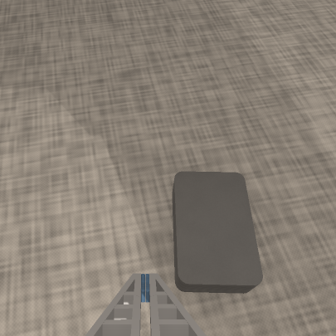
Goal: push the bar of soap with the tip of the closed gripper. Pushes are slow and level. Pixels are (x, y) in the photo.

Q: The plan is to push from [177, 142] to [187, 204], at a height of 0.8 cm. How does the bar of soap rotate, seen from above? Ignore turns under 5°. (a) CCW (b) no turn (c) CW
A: a
